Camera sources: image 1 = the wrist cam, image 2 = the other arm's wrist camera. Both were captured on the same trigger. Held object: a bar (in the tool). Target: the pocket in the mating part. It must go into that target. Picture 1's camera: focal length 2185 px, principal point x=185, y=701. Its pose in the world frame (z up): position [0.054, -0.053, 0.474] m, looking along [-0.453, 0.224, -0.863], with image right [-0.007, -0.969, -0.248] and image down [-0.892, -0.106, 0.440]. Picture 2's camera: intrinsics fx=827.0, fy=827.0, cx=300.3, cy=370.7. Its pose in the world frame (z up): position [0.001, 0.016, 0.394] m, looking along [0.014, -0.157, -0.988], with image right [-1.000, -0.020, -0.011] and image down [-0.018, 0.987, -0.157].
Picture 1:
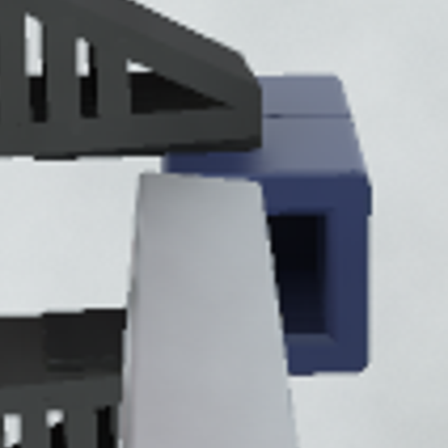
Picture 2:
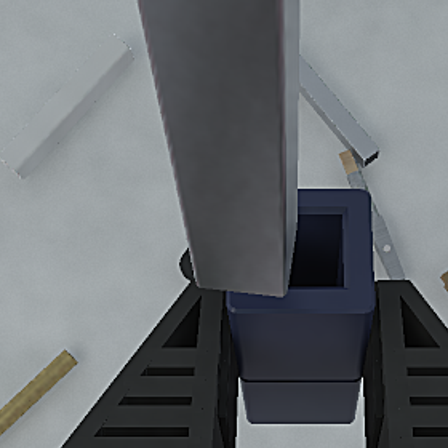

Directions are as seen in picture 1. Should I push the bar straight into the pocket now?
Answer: No. Roll the bar 7° counterclockwise, as seen from its tail end. Move the bar 0.006 m right and 0.006 m away from the camera. Then guide it straight in.
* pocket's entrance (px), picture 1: x=266, y=277
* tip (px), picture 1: x=194, y=238
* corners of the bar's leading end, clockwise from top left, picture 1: x=137, y=170, x=263, y=182, x=249, y=303, x=127, y=292
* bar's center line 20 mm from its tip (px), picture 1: x=197, y=315
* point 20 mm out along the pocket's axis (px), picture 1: x=273, y=352
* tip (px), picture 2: x=247, y=252
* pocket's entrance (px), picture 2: x=300, y=246
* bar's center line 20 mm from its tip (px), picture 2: x=236, y=131
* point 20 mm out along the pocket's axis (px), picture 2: x=300, y=141
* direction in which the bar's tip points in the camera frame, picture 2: [-0.01, 0.40, 0.92]
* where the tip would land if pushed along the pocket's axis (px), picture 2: x=251, y=289
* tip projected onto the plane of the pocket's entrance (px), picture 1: x=194, y=211
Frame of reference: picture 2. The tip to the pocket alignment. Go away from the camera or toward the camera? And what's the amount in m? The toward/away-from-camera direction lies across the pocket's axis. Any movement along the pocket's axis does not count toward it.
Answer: away, 0.006 m
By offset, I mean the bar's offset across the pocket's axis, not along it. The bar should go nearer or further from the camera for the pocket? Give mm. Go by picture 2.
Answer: Further, 6 mm.
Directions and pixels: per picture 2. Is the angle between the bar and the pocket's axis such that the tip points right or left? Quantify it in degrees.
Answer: left, 1°
